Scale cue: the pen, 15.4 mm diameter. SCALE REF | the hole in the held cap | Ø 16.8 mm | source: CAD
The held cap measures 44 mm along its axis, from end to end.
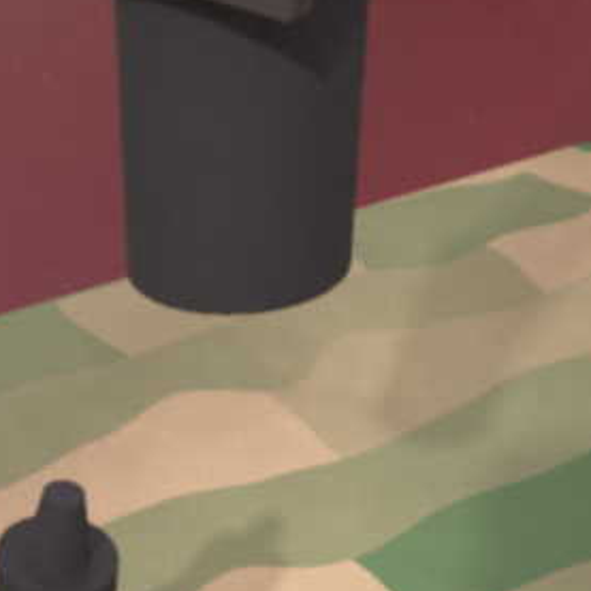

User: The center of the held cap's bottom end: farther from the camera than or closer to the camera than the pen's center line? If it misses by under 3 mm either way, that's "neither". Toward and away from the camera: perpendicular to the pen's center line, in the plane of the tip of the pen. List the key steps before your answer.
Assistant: Lower end at x=236, y=267, pen at x=64, y=493
Gap along the axis ≈ 29.6 mm
Pushed straight on, it lands at x=184, y=519
Its miss has a component of 8.1 px closer to the camera
Scale that way ≈ 6.1 px/mm
Offset = 8.1 / 6.1 = 1.3 mm
Final answer: neither

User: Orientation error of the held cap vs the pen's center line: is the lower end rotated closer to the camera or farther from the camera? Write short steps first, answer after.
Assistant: If it were straight, the held cap would be seen about 62° from end-on
It's seen about 66° from end-on
Its back end leans 66 - 62 = 4° farther from the camera, so its lower end points closer to the camera
Final answer: Closer

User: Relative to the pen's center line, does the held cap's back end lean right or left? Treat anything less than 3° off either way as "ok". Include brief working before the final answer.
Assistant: Lower end at x=236, y=267
20 mm back along its center line: x=239, y=29
If it were straight, that would be at x=284, y=35
The difference has a component of 45.0 px left
At about 13.17 px/mm, that's 45.0 / 13.17 = 3.4 mm
Its back end leans asin(3.4 / 20) = 10° that way, so its lower end points right
Final answer: Left

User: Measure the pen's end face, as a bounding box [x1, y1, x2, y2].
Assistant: [42, 479, 85, 507]

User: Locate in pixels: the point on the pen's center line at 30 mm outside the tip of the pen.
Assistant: x=92, y=238
